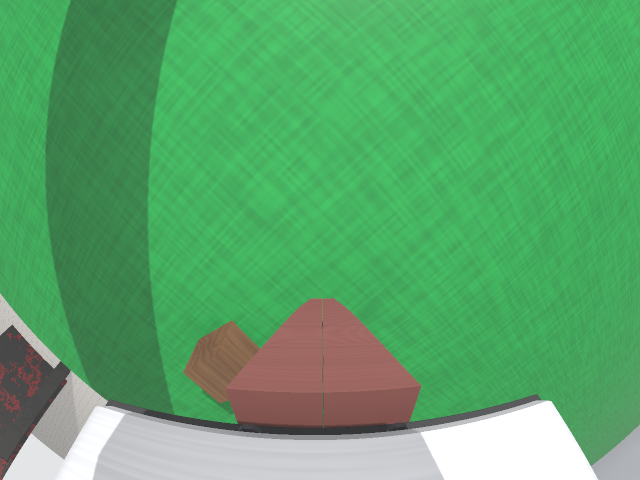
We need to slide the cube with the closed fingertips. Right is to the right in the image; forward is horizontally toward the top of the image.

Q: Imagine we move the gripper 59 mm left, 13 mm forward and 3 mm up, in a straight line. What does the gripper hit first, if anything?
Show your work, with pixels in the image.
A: Path of the gripper's tip: (322, 312) to (184, 285)
Height above the table: 12 mm to 15 mm
Nothing is in the way.
Answer: Nothing
